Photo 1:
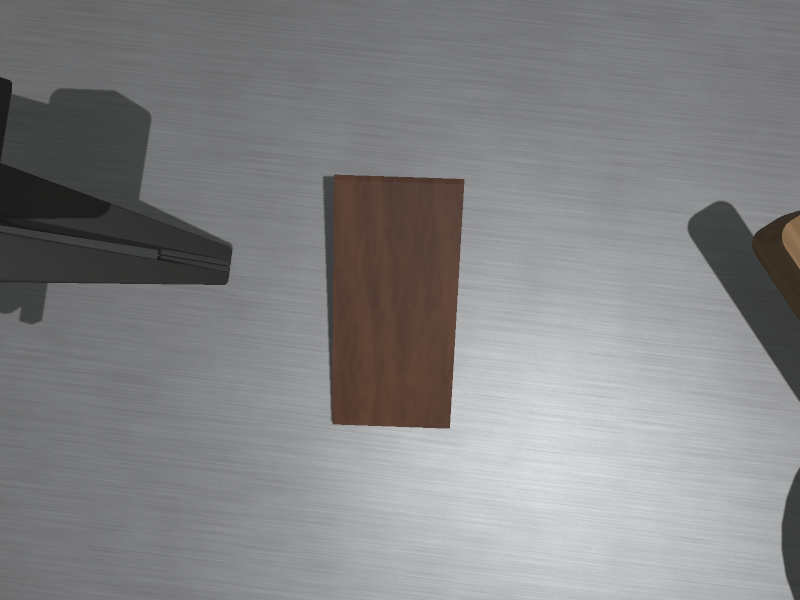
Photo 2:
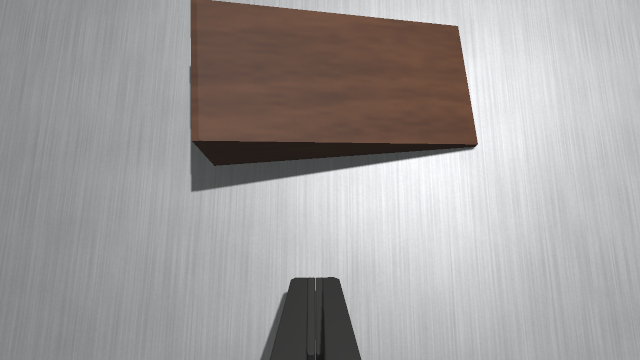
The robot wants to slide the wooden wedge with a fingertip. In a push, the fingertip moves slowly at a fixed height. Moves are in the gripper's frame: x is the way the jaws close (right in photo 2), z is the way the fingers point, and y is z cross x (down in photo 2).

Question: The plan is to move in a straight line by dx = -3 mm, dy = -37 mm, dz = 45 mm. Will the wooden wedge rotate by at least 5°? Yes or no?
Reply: No
